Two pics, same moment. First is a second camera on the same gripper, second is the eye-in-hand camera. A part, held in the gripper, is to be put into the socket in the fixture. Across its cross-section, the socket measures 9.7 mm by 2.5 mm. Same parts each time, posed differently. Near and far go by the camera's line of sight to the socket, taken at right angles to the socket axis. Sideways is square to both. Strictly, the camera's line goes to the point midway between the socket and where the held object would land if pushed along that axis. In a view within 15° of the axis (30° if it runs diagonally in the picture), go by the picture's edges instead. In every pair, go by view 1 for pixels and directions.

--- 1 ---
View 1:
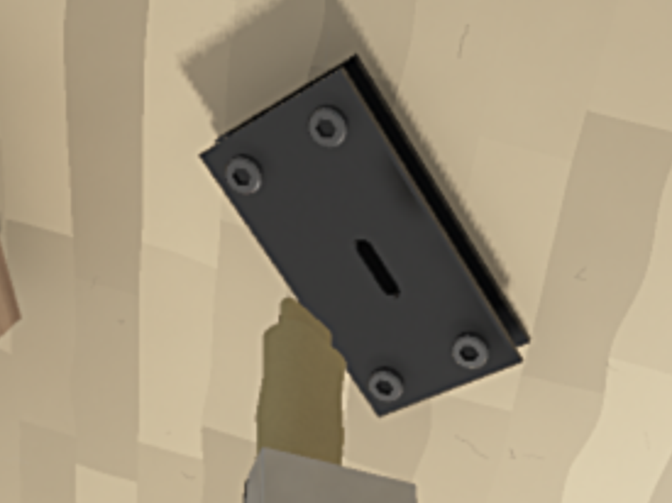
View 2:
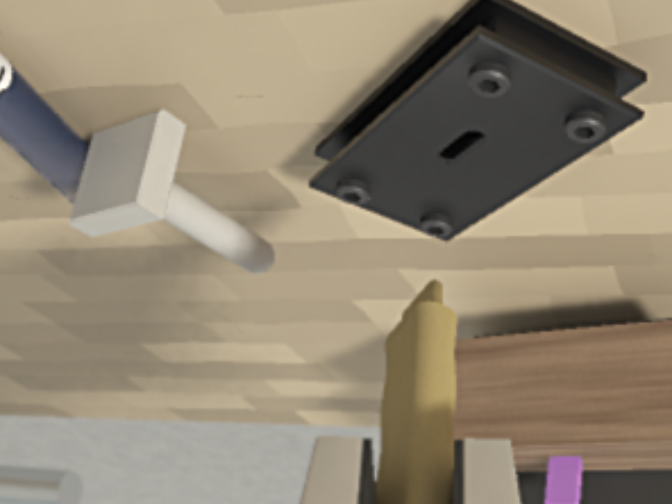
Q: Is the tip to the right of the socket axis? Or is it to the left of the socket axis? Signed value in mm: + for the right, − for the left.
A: -4.4
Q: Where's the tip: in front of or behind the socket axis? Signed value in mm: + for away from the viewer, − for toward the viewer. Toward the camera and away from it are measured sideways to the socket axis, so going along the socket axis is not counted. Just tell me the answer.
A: -2.4

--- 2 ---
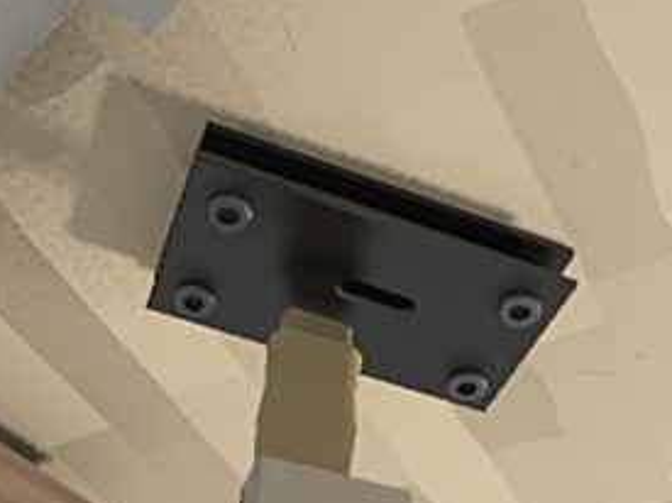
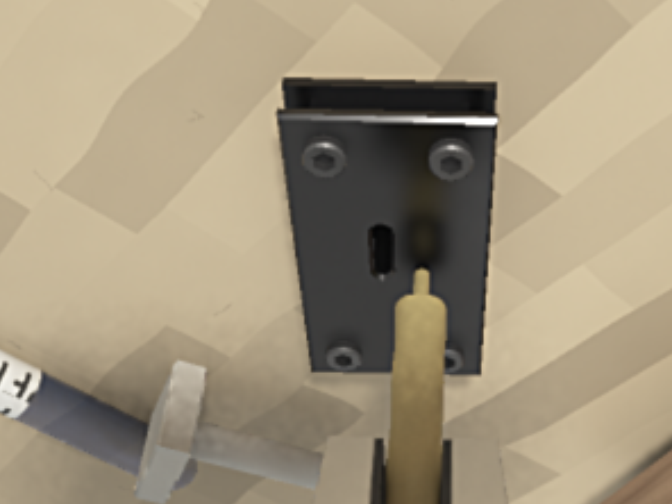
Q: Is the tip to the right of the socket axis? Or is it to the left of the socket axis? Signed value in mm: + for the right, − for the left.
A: -7.2
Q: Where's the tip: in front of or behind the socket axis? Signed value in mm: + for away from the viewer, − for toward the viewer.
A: 3.5
